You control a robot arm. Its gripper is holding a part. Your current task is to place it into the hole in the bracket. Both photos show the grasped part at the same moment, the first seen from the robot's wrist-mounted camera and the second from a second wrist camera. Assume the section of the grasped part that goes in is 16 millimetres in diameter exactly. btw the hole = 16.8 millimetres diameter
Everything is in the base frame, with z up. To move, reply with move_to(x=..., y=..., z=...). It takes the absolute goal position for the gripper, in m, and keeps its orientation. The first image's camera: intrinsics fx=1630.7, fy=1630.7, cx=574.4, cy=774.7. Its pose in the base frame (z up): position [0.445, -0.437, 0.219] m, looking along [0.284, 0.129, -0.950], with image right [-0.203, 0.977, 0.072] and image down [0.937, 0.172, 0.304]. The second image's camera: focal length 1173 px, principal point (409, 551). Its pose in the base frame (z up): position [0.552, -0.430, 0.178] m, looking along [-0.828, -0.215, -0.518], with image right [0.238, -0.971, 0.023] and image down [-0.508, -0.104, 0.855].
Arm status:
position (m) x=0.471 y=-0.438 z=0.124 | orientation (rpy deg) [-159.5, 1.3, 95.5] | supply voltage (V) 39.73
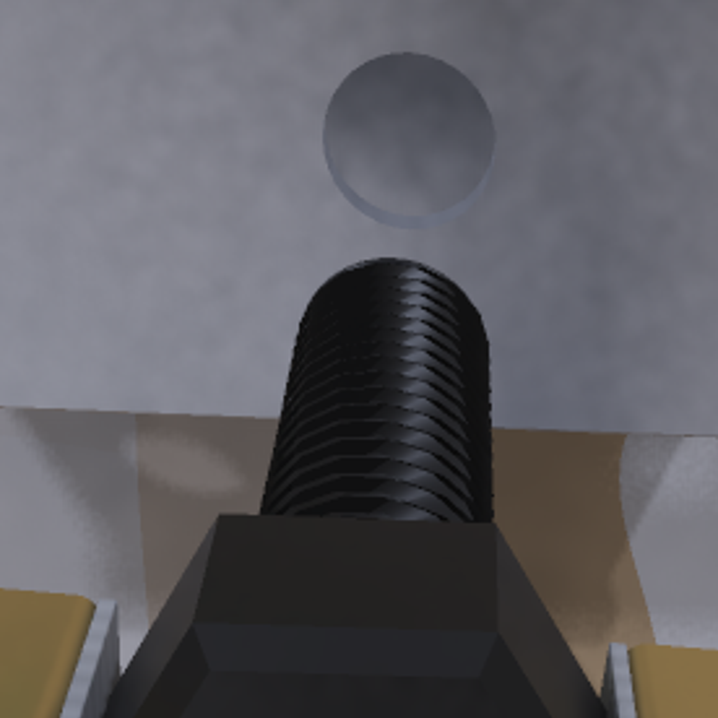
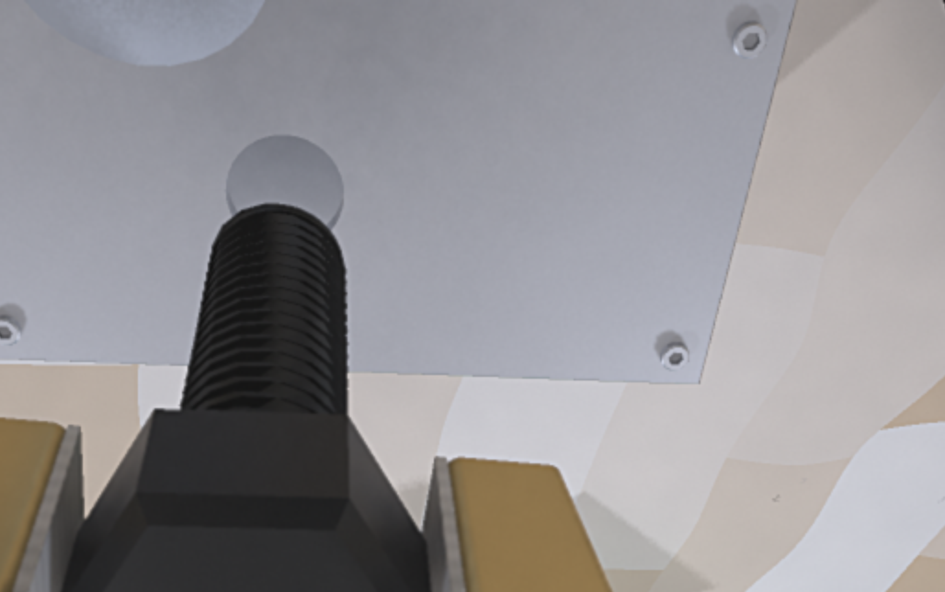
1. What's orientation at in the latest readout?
[-159.5, 1.3, 95.5]
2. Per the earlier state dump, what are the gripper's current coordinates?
x=0.471 y=-0.438 z=0.124
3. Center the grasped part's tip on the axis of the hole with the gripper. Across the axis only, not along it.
move_to(x=0.466, y=-0.438, z=0.126)
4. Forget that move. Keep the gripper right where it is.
move_to(x=0.471, y=-0.438, z=0.124)
